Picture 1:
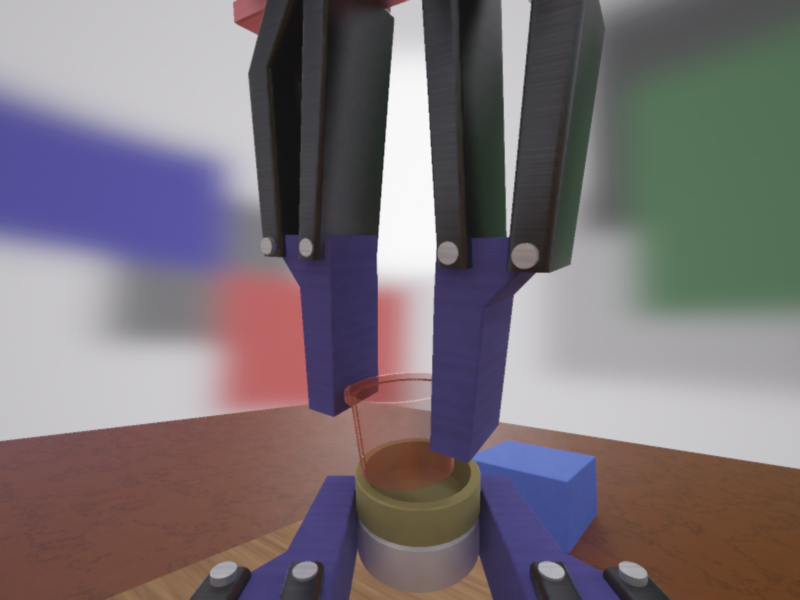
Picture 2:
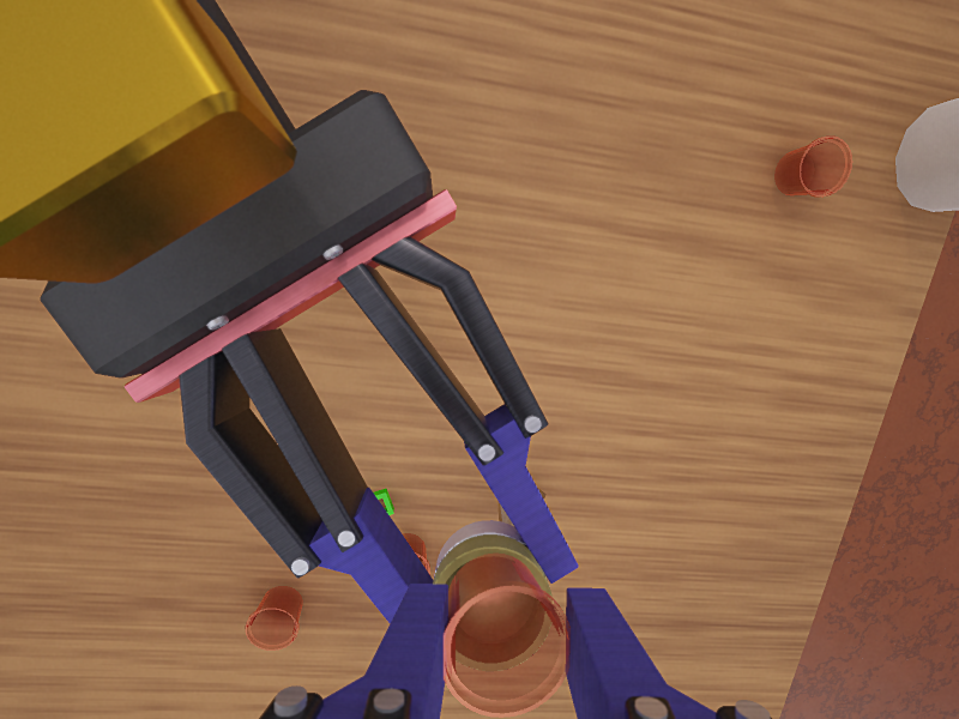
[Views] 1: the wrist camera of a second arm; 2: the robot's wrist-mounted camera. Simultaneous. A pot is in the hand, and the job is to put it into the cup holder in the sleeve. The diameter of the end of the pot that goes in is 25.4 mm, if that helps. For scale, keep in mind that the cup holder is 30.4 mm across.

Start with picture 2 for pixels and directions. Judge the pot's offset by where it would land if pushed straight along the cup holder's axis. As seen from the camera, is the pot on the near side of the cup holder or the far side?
near
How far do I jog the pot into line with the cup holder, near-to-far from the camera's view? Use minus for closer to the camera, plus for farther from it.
+4.8 mm
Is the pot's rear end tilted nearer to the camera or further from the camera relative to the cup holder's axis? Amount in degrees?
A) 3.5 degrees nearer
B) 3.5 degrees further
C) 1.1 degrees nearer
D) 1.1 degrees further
B
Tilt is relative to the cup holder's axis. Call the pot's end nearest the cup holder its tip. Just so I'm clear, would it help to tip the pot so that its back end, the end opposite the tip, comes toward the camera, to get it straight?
Yes
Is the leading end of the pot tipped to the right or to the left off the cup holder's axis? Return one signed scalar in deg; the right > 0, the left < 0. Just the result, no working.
-5.9
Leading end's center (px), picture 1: (407, 466)
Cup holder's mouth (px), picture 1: (417, 467)
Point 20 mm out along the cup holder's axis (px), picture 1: (416, 401)
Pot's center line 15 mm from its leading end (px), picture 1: (403, 412)
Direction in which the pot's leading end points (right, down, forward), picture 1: [0.08, 1.00, 0.04]
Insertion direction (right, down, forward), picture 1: [0.01, 0.99, 0.14]
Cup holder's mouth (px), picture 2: (491, 609)
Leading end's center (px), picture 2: (493, 597)
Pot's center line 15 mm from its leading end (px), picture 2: (502, 631)
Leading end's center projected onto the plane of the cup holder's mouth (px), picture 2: (492, 592)
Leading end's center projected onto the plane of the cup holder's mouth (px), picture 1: (407, 476)
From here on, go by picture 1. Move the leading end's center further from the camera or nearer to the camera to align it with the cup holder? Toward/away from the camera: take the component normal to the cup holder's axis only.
Further
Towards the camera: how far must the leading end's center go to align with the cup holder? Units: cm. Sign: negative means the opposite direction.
-0.41
